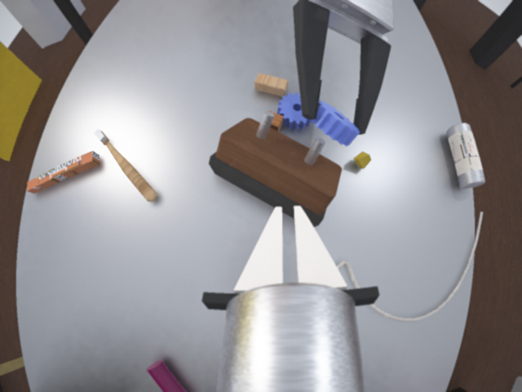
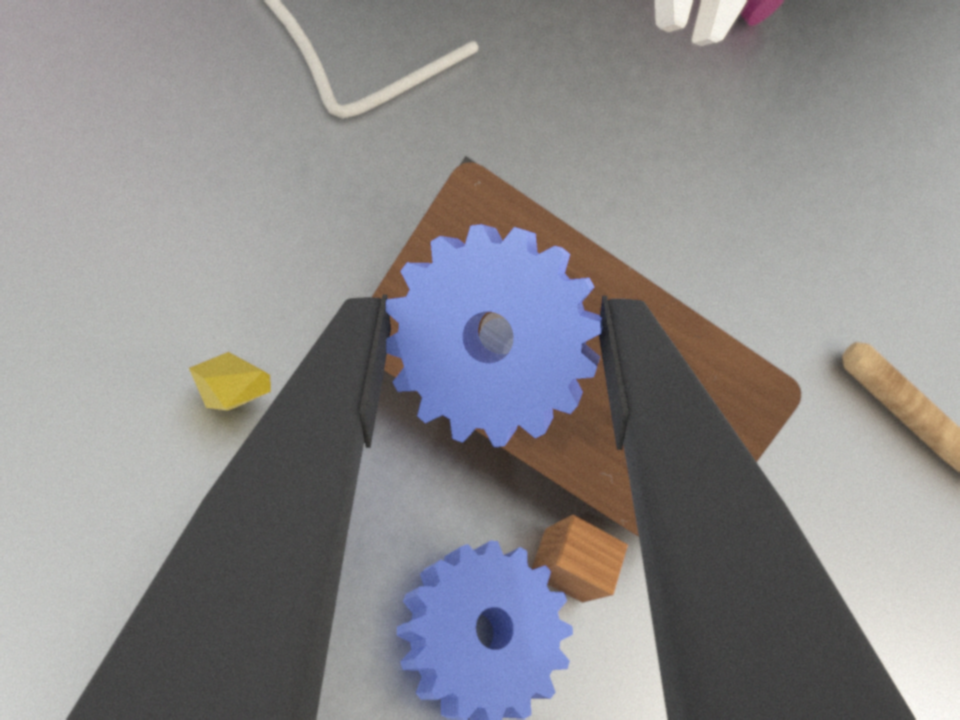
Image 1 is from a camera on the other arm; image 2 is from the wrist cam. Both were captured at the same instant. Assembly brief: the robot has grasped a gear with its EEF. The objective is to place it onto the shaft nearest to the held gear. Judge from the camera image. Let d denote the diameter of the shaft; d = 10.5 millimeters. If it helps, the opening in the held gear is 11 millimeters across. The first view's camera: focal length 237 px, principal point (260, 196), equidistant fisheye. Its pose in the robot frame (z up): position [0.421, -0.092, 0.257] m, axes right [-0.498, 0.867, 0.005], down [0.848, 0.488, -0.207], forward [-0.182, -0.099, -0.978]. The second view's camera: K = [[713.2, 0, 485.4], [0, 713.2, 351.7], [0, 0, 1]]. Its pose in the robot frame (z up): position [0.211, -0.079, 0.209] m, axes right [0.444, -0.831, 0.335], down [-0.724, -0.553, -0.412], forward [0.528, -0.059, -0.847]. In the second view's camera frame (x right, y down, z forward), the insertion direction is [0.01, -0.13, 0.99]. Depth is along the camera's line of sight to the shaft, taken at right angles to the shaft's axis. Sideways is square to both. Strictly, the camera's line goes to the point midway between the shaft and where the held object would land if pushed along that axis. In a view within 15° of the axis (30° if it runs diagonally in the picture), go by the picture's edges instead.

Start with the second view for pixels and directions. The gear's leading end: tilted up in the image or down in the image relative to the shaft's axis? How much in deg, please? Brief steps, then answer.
Leading end at (501, 330)
10 mm back along its center line: (493, 334)
If it were straight, that would be at (501, 335)
The difference has a component of 0.2 px up in the image
At about 4.59 px/mm, that's 0.2 / 4.59 = 0.0 mm
Its rear end leans asin(0.0 / 10) = 0° that way
Answer: 0°

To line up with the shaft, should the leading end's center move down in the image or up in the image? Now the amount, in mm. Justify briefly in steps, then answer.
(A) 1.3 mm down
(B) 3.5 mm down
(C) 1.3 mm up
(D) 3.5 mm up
Leading end at (501, 330), shaft at (499, 338)
Gap along the axis ≈ 15.0 mm
Pushed straight on, it lands at (500, 324)
Its miss has a component of 13.8 px up in the image
Scale that way ≈ 3.96 px/mm
Offset = 13.8 / 3.96 = 3.5 mm
Answer: B

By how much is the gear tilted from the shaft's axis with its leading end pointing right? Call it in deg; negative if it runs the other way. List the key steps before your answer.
Leading end at (501, 330)
10 mm back along its center line: (493, 334)
If it were straight, that would be at (501, 335)
The difference has a component of 8.6 px left
At about 4.62 px/mm, that's 8.6 / 4.62 = 1.9 mm
Its rear end leans asin(1.9 / 10) = 11° that way, so its leading end points right
Answer: 11
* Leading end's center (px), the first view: (328, 129)
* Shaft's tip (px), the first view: (320, 140)
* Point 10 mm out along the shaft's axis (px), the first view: (325, 131)
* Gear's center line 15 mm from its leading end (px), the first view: (338, 116)
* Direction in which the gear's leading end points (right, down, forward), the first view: [-0.48, 0.65, 0.58]
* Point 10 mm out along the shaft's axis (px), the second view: (500, 343)
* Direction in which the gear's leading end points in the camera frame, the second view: [0.20, -0.12, 0.97]
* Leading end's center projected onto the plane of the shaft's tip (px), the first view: (321, 142)

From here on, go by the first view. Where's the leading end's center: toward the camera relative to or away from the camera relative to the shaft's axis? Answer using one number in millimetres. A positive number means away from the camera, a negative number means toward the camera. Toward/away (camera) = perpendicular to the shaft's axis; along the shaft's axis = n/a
-3.0

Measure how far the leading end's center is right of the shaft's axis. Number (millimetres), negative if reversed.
1.8

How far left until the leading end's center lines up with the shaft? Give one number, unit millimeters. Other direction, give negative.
1.8
